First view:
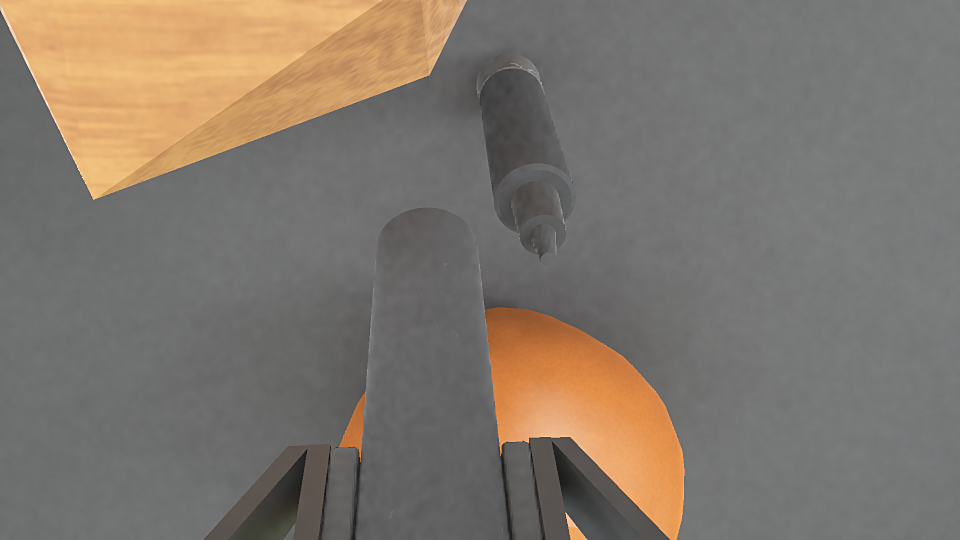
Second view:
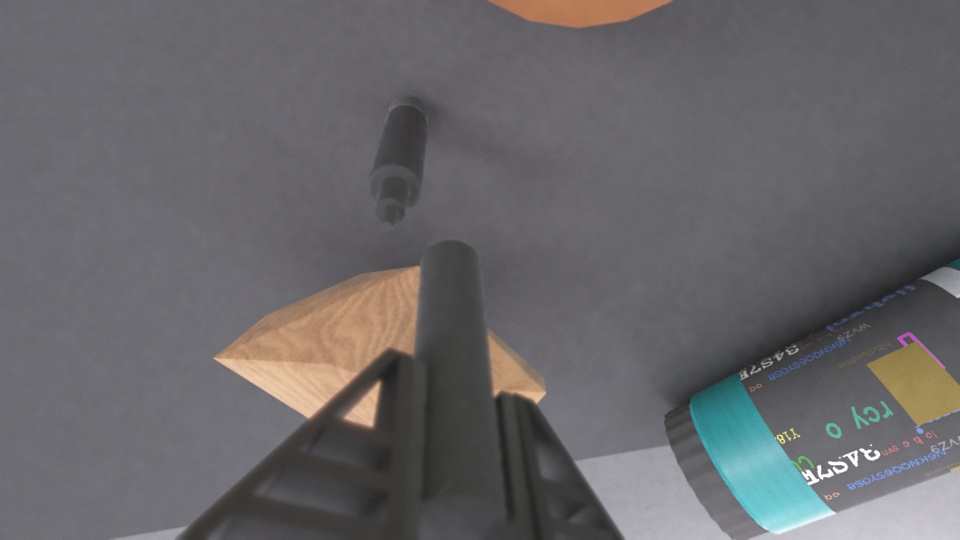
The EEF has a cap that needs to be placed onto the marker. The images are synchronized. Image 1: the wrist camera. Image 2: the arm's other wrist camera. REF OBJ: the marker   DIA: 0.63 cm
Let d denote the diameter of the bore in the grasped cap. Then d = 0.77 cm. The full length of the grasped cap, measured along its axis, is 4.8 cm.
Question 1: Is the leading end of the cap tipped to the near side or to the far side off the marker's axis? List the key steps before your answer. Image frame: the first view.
Leading end at [427, 249]
30 mm back along its center line: [430, 456]
If it were straight, that would be at [426, 447]
The difference has a component of 9.3 px to the far side
At about 8.61 px/mm, that's 9.3 / 8.61 = 1.1 mm
Its tail end leans asin(1.1 / 30) = 2° that way, so its leading end points to the near side
So: near side
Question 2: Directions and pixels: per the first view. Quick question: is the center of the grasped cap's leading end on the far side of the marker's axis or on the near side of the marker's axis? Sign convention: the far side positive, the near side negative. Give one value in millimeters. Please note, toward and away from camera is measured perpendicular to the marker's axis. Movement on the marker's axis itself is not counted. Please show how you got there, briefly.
The first view: leading end at [427, 249], marker at [548, 259]
The second view: leading end at [450, 264], marker at [387, 226]
Let g be the gap along the axis, d the offset away from the first view's camera, and s the offset to the right in the first view
s ≈ -13.6 mm
In the first view it looks -4.2 mm out along the axis: 0.56 g + 0.82 d + 0.11 s = -4.2
In the second view it looks 4.7 mm out along the axis: 0.55 g - 0.83 d - 0.12 s = 4.7
Solving: g = 0.3 mm, d = -3.5 mm
So: -3.5
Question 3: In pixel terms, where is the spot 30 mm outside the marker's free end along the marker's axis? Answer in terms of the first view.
[593, 455]
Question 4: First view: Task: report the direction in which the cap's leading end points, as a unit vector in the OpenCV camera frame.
[-0.06, -0.59, 0.81]
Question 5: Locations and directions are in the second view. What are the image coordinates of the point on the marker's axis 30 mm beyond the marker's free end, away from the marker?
[362, 352]
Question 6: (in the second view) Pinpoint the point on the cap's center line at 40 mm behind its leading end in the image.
[453, 453]
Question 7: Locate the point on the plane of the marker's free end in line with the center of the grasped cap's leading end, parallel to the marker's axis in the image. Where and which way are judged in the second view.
[450, 263]
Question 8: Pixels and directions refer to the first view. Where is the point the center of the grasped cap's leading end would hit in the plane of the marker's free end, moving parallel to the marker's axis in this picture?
[427, 247]
